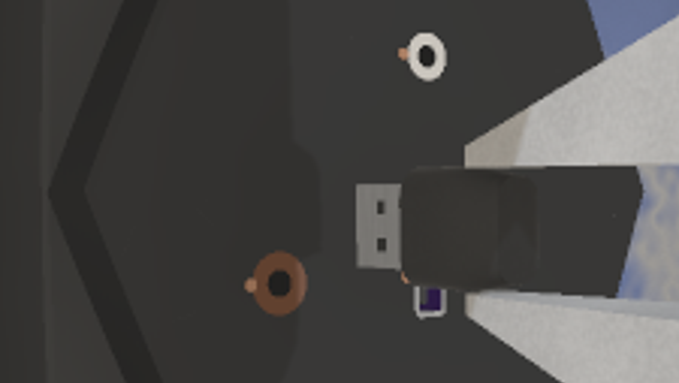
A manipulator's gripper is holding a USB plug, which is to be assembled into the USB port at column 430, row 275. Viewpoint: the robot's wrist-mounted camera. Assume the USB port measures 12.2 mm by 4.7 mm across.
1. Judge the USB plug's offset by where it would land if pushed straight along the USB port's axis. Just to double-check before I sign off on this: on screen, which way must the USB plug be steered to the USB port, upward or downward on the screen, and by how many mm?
Downward, 7.6 mm
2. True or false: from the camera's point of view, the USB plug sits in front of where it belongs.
True
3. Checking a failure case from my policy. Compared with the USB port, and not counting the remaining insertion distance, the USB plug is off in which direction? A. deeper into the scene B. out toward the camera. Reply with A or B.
B
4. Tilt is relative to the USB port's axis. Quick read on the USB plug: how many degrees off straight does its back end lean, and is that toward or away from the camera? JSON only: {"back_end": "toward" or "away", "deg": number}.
{"back_end": "away", "deg": 5}
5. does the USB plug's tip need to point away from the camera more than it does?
yes
